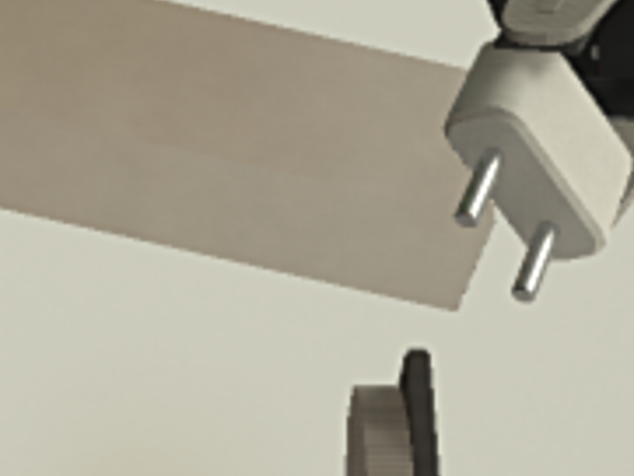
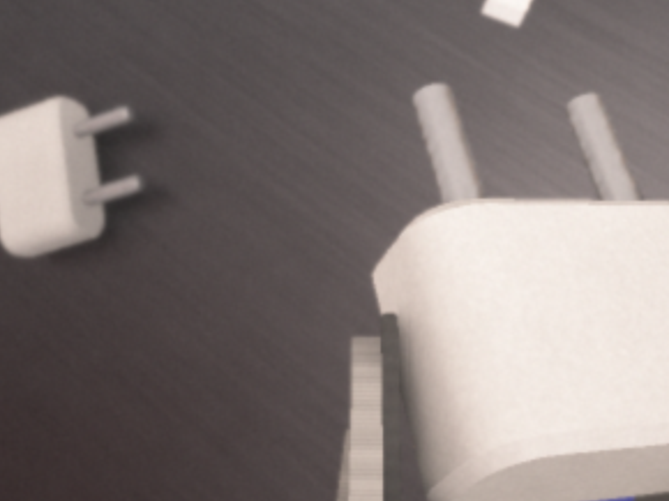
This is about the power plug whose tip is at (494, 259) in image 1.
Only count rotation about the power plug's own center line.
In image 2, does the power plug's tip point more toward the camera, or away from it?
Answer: Away
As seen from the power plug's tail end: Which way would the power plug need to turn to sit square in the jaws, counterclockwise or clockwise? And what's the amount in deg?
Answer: Counterclockwise, 22 degrees
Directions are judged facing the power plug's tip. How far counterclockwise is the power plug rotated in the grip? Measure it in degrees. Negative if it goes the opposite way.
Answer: +22
